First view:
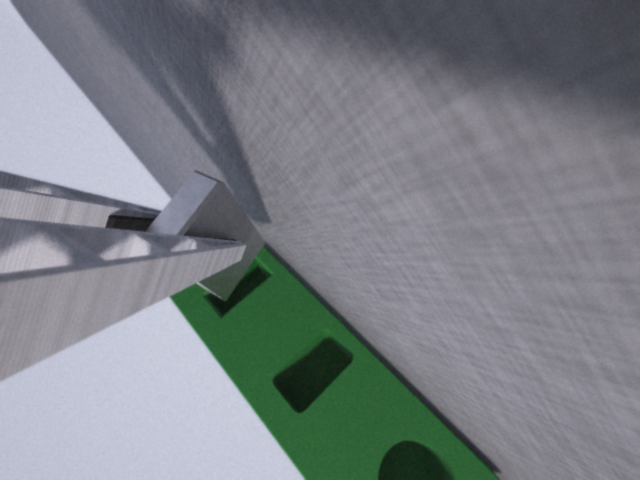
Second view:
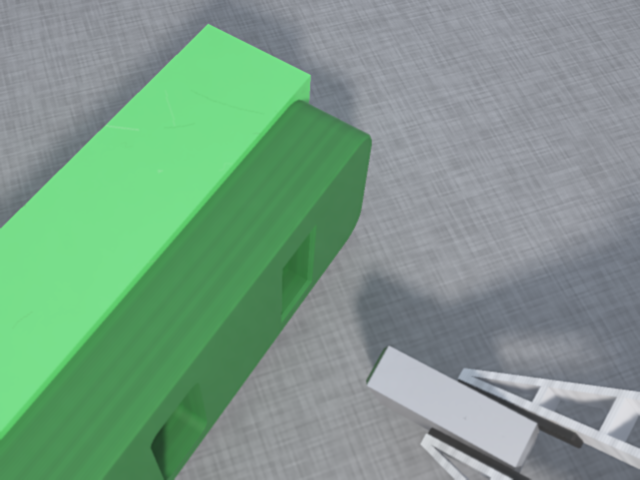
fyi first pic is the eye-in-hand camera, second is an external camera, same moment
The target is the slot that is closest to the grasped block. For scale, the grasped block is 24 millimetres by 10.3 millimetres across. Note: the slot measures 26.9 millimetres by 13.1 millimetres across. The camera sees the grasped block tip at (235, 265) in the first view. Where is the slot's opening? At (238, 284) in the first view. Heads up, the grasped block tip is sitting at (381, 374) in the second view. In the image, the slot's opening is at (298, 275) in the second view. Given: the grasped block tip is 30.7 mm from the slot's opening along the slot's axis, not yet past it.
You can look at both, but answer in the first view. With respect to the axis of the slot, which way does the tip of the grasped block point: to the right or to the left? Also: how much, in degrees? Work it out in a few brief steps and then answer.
Tip at (235, 265)
30 mm back along its center line: (194, 224)
If it were straight, that would be at (204, 216)
The difference has a component of 8.3 px to the left
At about 3.57 px/mm, that's 8.3 / 3.57 = 2.3 mm
Its rear end leans asin(2.3 / 30) = 4° that way, so its tip points to the right
=> 4 deg right
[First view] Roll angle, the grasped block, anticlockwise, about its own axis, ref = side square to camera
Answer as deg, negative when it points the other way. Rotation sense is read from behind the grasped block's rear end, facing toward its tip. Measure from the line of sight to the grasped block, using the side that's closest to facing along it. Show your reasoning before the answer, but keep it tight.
Across its tip, its midline runs from (217, 292) to (253, 240)
Square to the camera, that would run from (211, 288) to (258, 243)
So it's rolled about 14° anticlockwise
=> 14
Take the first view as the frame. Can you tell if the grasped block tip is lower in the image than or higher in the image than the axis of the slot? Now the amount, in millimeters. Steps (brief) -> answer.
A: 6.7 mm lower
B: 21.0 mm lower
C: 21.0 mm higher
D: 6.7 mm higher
Tip at (235, 265), slot at (238, 284)
Gap along the axis ≈ 30.7 mm
Pushed straight in, it lands at (256, 298)
Its miss has a component of 14.7 px toward the bottom of the picture
Scale that way ≈ 2.18 px/mm
Offset = 14.7 / 2.18 = 6.7 mm
=> A
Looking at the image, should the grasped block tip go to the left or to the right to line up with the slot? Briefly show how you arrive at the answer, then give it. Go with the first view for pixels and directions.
Tip at (235, 265), slot at (238, 284)
Gap along the axis ≈ 30.7 mm
Pushed straight in, it lands at (256, 298)
Its miss has a component of 20.2 px to the right
Scale that way ≈ 2.28 px/mm
Offset = 20.2 / 2.28 = 8.9 mm
=> Left
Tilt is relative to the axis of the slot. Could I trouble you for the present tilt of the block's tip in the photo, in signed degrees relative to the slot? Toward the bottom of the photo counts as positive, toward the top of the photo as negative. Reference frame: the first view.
-5°
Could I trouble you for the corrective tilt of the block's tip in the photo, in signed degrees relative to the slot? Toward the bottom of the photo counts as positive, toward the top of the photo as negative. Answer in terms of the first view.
+5°
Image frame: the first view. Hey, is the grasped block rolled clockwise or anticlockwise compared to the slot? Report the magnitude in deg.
16 deg anticlockwise
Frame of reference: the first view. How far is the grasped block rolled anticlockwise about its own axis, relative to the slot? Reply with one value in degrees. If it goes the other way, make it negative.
16
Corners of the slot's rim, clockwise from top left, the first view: (204, 294), (253, 255), (271, 273), (221, 315)
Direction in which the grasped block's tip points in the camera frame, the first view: [0.16, 0.44, 0.89]
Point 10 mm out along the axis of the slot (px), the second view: (332, 294)
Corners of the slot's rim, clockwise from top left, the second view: (314, 228), (310, 282), (283, 318), (284, 268)
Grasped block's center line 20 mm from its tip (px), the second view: (456, 415)
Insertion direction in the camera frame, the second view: [-0.85, -0.47, 0.25]
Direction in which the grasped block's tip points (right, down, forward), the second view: [-0.84, -0.41, 0.34]
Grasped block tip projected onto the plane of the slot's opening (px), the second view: (274, 311)
